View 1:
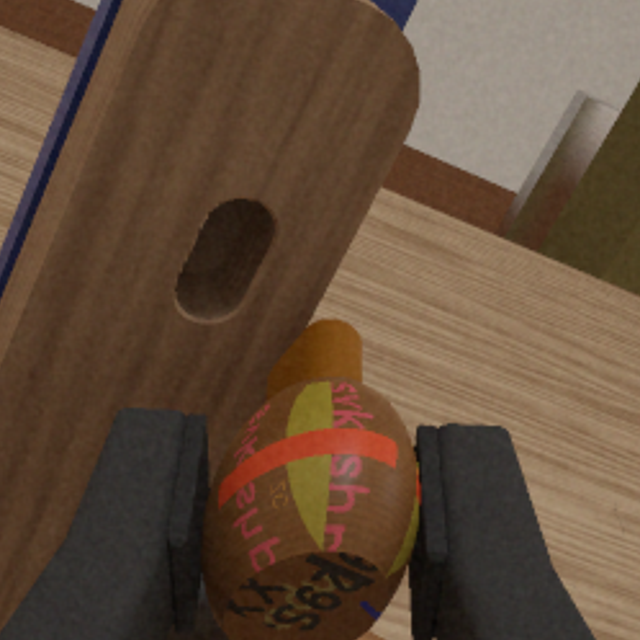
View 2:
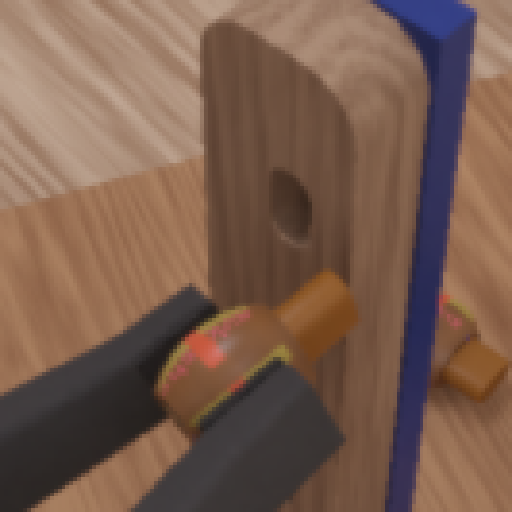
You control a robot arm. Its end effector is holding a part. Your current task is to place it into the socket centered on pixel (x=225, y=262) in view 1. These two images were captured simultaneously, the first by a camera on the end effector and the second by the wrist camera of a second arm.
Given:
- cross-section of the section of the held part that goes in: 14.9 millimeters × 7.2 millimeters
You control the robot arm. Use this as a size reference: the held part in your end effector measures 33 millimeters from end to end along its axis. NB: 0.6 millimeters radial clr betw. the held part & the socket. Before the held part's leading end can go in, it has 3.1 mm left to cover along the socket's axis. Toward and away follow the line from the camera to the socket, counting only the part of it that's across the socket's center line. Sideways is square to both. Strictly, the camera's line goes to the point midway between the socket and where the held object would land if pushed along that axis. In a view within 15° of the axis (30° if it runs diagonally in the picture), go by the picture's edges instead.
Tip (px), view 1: [313, 359]
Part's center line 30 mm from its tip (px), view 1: [305, 580]
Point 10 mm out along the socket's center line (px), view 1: [241, 307]
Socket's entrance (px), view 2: [289, 209]
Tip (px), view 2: [343, 295]
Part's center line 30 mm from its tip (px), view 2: [198, 416]
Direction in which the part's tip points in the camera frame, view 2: [0.75, -0.63, 0.22]
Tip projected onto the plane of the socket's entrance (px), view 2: [355, 284]
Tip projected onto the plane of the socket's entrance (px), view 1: [307, 345]
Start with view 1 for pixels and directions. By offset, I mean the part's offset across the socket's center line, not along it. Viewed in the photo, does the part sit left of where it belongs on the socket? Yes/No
No
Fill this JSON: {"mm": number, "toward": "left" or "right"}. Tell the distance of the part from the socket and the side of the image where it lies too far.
{"mm": 5.5, "toward": "right"}
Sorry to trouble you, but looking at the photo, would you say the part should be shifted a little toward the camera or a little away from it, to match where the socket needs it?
toward
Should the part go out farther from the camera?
No
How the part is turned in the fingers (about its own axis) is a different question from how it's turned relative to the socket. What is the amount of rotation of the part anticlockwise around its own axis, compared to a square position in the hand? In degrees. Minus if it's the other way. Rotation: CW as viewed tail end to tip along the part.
-30
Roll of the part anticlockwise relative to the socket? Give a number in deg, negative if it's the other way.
-4
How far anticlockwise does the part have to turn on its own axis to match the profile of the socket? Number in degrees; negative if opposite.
4
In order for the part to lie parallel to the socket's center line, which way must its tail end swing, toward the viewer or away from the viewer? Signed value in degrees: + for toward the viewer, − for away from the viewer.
5
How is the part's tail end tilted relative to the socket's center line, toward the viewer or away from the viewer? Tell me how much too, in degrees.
Away, 5°
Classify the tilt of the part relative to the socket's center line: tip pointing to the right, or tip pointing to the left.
Right
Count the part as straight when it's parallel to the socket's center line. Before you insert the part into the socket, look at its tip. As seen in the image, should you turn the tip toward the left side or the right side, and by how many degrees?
The left side, 18 degrees
